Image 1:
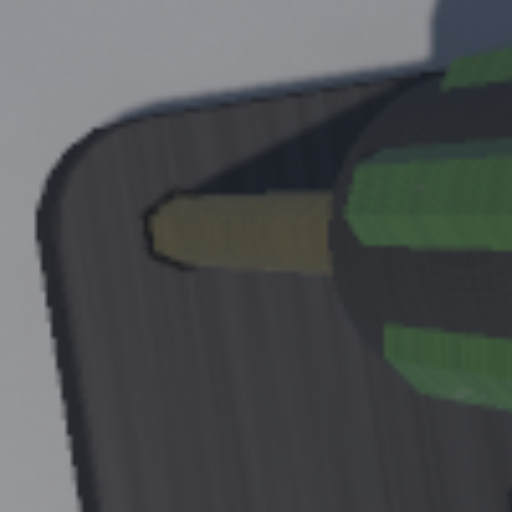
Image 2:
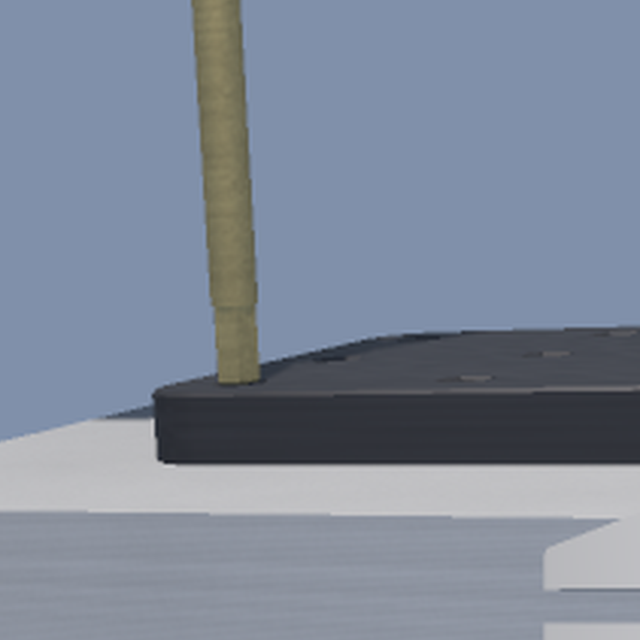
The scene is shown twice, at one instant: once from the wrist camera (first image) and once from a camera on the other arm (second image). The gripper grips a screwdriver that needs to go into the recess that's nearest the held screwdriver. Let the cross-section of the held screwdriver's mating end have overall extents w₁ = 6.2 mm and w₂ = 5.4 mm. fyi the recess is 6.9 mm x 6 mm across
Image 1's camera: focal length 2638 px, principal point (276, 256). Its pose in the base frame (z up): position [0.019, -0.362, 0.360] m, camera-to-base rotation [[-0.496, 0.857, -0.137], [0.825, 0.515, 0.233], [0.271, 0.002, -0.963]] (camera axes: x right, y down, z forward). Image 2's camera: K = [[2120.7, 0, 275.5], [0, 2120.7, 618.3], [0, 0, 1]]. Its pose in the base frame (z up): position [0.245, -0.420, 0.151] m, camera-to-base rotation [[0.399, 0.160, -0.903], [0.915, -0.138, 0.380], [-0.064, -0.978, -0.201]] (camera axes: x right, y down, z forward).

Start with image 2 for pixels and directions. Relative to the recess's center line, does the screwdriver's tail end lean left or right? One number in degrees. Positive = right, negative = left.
0
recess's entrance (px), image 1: (181, 229)
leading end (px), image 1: (179, 230)
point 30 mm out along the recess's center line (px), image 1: (270, 226)
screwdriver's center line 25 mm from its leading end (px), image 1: (250, 231)
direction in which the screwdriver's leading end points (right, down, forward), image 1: [-0.27, -0.01, 0.96]
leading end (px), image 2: (239, 381)
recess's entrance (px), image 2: (239, 383)
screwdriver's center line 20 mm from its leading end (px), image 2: (229, 226)
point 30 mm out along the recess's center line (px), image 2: (224, 148)
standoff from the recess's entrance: 0 mm
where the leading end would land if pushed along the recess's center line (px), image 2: (239, 383)
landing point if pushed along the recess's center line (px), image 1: (179, 230)
